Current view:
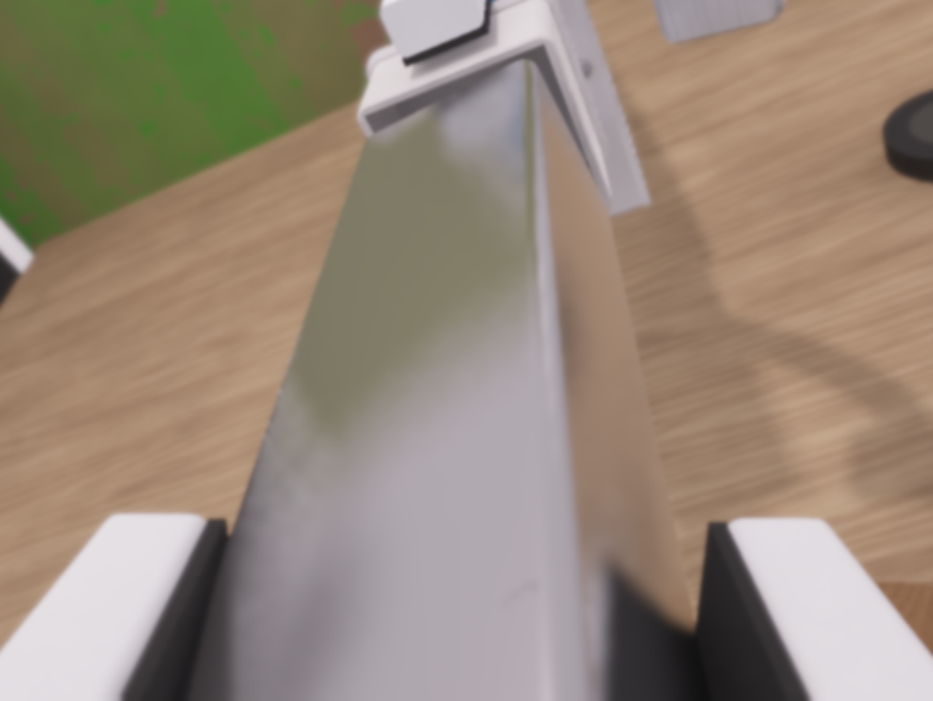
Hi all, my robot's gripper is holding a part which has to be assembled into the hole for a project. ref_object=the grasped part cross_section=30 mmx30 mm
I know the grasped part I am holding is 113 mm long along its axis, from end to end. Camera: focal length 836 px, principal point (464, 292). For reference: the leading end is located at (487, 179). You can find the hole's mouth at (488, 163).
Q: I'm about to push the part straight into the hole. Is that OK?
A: No. Turn the part 5.4° clockwise, as seen from its back end. Then push it straight in.
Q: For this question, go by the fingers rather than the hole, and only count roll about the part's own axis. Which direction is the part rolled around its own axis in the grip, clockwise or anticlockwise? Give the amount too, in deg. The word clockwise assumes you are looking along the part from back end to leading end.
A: 28.6° anticlockwise
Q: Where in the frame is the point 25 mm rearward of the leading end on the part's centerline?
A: (484, 262)
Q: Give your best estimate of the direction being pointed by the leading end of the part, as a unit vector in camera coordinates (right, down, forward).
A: [0.04, -0.56, 0.83]
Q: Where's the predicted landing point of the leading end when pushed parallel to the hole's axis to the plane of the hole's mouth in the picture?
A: (488, 163)
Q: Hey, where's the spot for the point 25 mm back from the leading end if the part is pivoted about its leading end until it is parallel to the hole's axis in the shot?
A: (484, 262)
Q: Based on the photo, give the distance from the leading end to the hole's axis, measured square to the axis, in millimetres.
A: 0.1
